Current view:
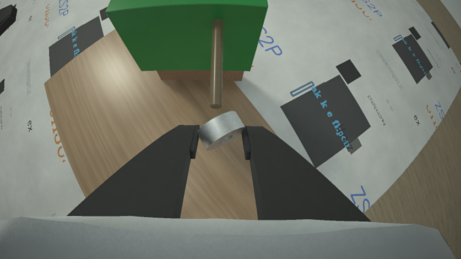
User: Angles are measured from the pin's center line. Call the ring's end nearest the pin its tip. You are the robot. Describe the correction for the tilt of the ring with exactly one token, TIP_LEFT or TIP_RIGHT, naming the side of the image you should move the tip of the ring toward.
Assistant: TIP_RIGHT
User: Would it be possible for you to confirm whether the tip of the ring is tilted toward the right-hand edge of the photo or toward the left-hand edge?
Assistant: It is tilted toward the left-hand edge.
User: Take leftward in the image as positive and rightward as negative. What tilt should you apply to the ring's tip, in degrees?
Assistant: -30°
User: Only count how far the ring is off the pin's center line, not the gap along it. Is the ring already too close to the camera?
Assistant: Yes
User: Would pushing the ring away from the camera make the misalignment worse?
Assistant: No
